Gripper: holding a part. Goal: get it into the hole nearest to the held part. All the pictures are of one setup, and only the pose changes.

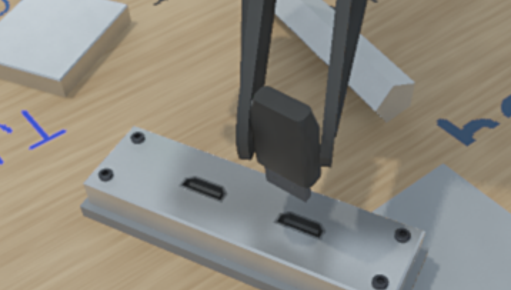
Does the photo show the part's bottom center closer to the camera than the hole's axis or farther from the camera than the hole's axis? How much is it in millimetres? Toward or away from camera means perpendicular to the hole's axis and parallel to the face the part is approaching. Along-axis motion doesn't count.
farther, 1 mm
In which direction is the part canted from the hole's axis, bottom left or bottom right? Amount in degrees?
right, 4°
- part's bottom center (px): [290, 186]
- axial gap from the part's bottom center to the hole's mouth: 16 mm

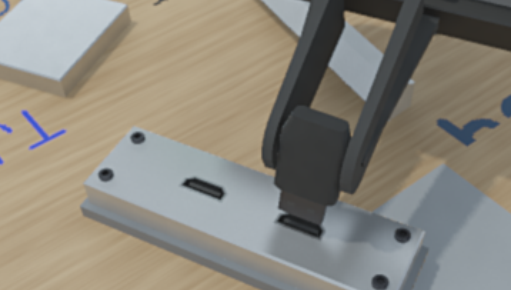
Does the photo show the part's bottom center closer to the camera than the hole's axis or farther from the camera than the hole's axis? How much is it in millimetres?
0 mm
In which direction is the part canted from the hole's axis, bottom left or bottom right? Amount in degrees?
left, 6°
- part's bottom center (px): [301, 213]
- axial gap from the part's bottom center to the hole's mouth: 5 mm

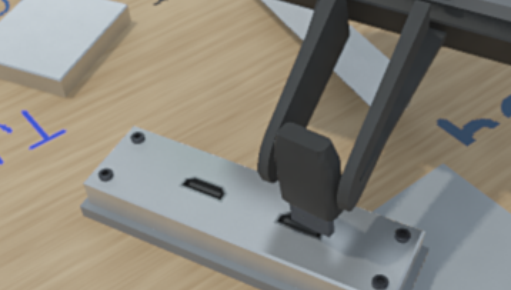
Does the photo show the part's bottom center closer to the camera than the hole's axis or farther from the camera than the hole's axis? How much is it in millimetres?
closer, 3 mm
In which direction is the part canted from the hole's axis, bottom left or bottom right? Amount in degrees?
right, 7°
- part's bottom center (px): [314, 224]
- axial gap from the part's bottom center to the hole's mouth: 4 mm

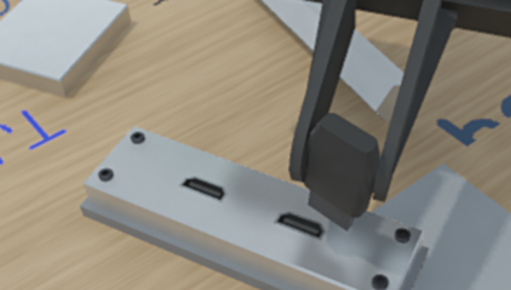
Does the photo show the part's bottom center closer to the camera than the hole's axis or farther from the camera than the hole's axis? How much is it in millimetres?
closer, 5 mm
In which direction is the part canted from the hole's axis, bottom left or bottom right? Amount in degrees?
left, 3°
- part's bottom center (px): [331, 213]
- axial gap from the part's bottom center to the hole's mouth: 12 mm

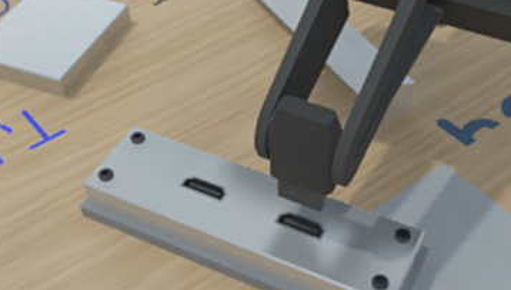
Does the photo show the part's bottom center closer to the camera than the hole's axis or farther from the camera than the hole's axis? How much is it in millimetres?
0 mm
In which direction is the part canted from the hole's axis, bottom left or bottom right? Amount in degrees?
0°
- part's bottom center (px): [302, 199]
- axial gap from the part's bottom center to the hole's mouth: 12 mm

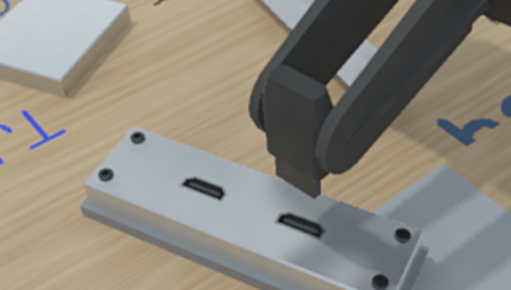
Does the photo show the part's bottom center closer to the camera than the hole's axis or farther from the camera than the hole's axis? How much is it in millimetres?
closer, 4 mm
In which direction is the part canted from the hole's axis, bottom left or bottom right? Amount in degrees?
right, 3°
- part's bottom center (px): [300, 183]
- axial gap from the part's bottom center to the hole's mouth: 24 mm
